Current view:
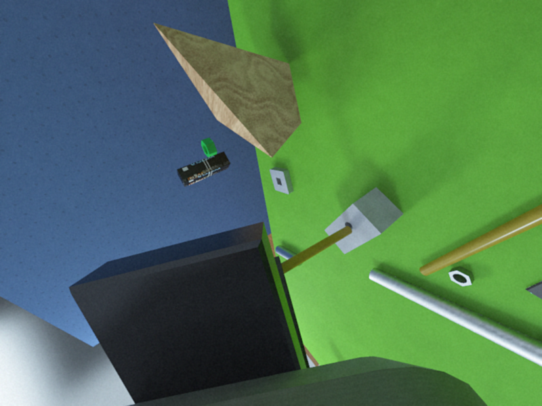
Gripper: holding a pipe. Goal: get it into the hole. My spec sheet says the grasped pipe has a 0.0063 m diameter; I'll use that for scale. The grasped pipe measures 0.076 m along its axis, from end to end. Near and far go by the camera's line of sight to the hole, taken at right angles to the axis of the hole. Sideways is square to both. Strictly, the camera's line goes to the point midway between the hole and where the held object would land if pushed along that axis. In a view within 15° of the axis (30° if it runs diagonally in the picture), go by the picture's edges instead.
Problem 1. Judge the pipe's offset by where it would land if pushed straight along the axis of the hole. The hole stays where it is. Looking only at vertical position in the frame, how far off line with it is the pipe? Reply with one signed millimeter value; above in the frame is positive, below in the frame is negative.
-2.1 mm

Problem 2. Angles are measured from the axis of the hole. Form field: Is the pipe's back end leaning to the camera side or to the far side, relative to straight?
The back end leans 4° to the camera side.

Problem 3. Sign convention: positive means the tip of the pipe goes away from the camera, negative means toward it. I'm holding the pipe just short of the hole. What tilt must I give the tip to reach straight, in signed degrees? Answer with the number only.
-4

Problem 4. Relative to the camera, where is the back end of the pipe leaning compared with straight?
Toward the camera

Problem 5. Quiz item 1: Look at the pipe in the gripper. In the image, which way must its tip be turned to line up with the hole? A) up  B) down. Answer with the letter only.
A
